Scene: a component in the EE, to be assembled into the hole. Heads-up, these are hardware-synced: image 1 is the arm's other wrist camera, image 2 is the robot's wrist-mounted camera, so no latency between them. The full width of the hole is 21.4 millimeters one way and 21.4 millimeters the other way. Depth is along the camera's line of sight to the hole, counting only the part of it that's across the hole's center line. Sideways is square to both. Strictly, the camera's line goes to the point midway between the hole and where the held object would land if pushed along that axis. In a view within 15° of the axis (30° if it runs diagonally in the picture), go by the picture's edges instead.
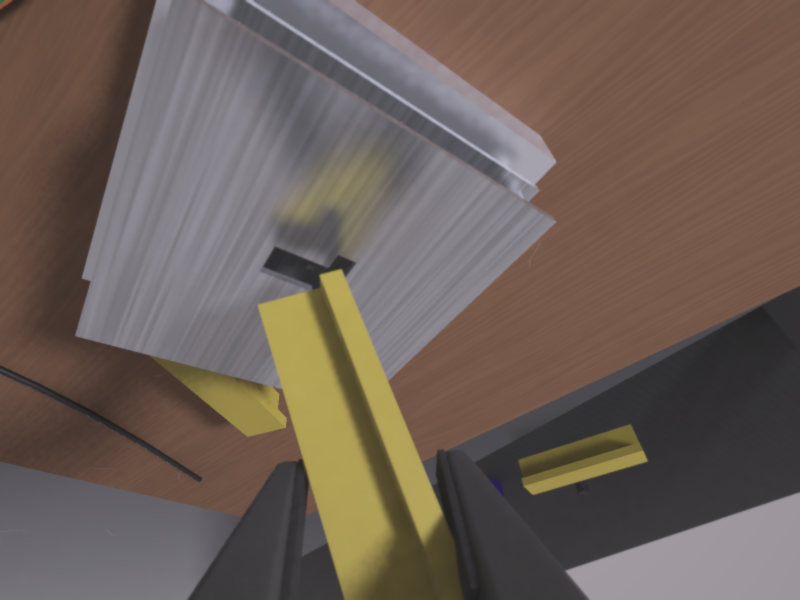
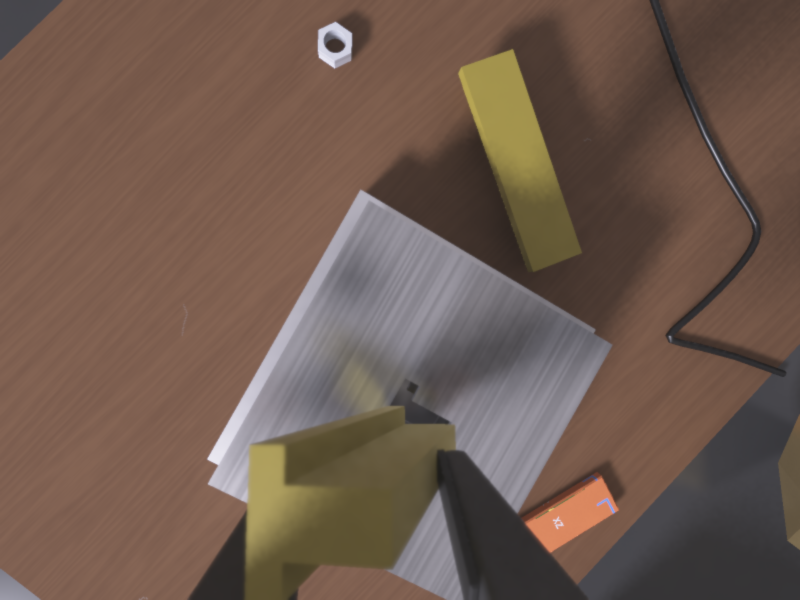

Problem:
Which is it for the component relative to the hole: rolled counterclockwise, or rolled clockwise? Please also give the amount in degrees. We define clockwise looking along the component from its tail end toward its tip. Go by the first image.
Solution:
Counterclockwise, 31.4 degrees
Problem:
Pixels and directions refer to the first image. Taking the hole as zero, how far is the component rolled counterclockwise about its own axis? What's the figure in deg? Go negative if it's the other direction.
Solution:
31.4
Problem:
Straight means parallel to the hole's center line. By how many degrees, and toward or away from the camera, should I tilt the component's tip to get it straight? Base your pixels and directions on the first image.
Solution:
9.4 degrees, away from the camera.
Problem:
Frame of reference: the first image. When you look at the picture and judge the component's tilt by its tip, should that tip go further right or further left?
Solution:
The tip should go further right.
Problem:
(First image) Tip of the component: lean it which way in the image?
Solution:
Right
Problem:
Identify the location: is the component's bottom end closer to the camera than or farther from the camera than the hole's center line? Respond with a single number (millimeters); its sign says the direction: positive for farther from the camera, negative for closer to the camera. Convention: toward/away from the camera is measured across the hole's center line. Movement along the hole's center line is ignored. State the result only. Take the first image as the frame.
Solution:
-2.1
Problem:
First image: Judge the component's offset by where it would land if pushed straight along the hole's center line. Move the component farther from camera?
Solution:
Yes
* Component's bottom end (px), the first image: x=302, y=303
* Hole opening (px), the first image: x=303, y=273
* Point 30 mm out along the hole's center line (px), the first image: x=297, y=360
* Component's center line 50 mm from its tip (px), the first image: x=370, y=497
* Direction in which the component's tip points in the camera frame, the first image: [-0.38, -0.81, 0.45]
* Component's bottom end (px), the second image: x=421, y=441
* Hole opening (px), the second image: x=417, y=421
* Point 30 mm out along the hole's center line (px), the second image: x=431, y=454
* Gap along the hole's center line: 13.5 mm
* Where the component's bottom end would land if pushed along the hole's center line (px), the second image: x=415, y=427
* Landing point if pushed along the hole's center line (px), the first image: x=305, y=268
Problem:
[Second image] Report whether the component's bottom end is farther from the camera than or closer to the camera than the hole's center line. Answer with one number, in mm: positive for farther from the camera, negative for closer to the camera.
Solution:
1.7
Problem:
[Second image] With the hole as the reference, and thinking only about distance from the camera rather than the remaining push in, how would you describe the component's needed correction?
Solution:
Closer to the camera
